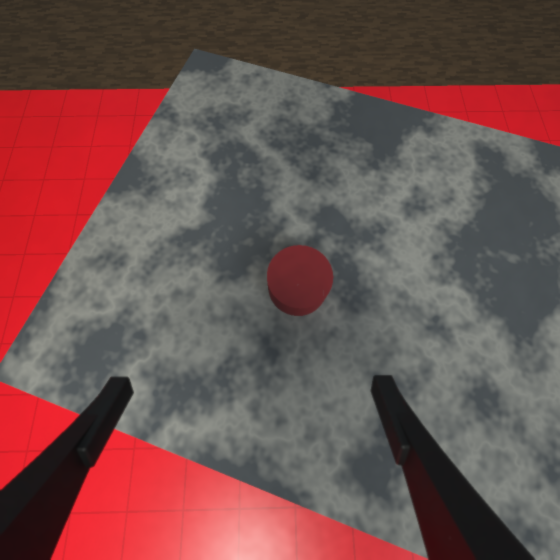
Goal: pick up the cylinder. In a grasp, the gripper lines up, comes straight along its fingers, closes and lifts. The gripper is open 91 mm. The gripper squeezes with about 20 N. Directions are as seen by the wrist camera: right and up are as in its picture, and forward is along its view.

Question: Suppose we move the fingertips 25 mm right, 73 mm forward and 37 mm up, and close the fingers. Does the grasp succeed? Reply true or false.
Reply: true

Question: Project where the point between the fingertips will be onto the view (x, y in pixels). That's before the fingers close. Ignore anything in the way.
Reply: (302, 283)

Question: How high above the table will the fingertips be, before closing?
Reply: 16 mm

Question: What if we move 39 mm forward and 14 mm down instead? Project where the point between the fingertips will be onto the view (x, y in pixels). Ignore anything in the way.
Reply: (259, 383)
